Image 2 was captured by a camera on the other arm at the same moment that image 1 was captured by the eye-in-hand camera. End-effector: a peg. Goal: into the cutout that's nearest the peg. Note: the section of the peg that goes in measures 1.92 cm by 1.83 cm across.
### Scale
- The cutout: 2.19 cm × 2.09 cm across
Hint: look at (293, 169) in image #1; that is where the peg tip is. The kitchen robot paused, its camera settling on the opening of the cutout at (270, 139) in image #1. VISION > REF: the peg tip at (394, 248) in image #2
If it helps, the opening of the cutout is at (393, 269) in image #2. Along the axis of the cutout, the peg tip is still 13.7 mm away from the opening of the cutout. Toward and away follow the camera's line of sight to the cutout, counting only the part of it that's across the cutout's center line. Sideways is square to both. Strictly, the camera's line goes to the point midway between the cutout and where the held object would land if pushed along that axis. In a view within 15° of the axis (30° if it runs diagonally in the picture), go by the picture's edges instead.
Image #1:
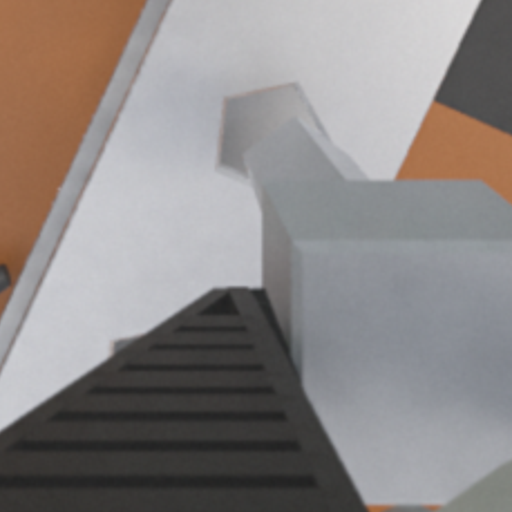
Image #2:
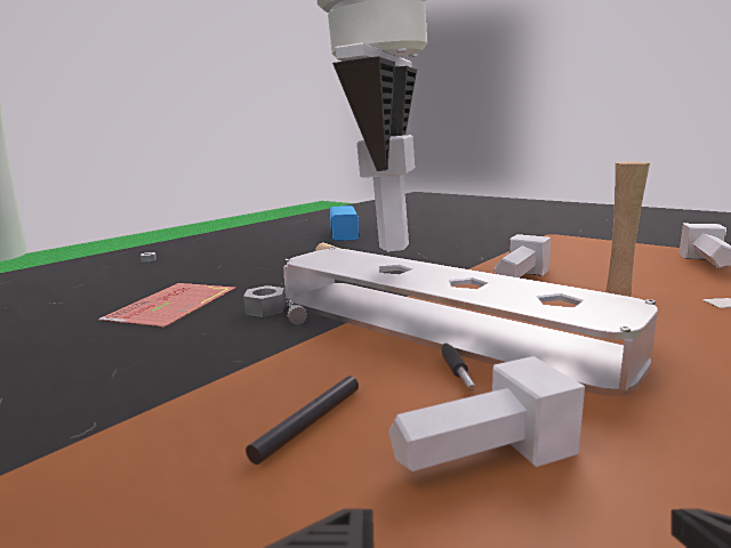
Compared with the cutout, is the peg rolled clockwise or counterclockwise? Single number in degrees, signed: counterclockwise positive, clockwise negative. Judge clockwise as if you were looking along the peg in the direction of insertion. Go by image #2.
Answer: +24

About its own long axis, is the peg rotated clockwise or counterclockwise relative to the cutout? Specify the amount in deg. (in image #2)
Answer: Counterclockwise, 24 deg

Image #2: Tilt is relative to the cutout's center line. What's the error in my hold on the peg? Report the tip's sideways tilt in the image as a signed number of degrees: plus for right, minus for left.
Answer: 4°

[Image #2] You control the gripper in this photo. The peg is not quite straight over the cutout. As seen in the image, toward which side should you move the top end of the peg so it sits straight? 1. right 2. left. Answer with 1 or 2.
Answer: 1

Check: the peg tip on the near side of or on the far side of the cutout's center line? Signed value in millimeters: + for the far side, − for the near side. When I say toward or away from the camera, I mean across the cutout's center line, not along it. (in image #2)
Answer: +1.2

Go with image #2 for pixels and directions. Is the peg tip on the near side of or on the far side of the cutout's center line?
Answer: Far side
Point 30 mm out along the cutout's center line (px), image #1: (309, 203)
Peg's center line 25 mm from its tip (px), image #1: (327, 221)
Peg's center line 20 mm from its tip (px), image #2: (392, 217)
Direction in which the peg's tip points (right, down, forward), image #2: [0.10, 0.95, 0.28]
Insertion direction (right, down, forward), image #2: [0.03, 0.96, 0.27]
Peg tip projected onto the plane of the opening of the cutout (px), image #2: (395, 268)
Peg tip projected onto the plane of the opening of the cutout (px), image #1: (277, 142)
